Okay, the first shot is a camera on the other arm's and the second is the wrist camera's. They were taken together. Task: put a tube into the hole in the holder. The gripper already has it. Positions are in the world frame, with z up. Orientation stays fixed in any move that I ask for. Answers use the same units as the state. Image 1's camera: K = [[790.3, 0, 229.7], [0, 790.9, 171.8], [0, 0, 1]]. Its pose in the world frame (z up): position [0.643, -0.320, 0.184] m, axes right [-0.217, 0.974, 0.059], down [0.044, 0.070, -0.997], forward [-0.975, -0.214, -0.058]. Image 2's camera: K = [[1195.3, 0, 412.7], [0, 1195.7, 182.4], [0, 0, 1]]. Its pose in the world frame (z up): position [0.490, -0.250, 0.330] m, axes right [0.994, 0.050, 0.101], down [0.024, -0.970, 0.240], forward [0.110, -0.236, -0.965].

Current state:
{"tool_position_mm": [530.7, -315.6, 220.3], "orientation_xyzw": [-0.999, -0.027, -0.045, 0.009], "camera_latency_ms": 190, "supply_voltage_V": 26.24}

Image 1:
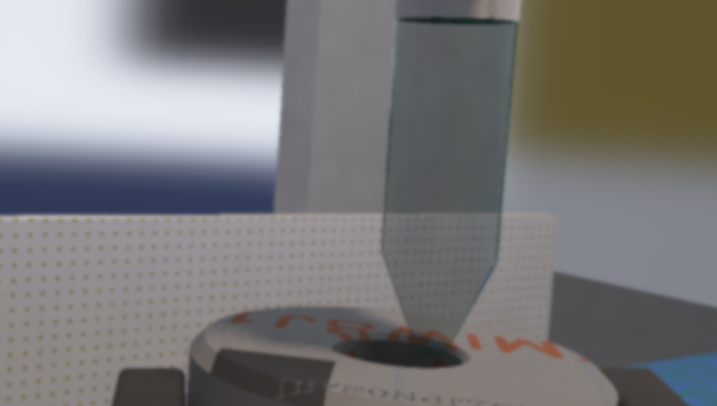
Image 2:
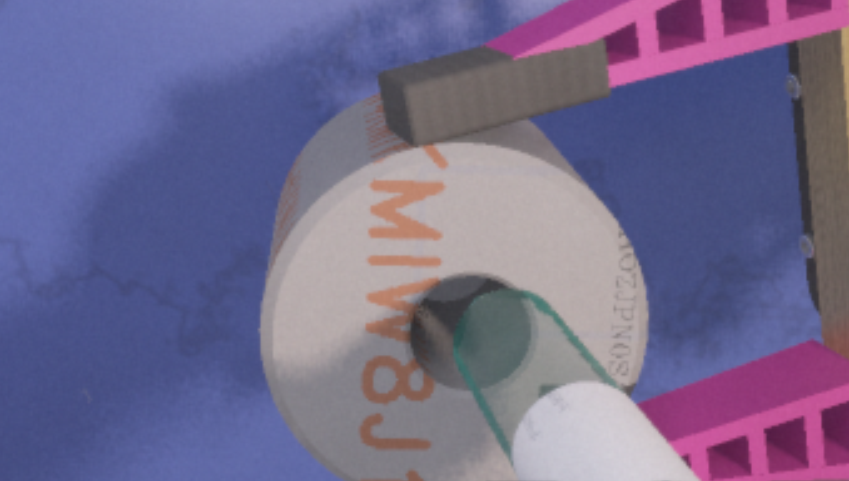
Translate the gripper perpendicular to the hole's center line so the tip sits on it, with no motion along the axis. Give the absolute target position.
[529.1, -320.7, 220.2]

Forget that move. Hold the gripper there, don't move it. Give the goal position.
[530.7, -315.6, 220.3]
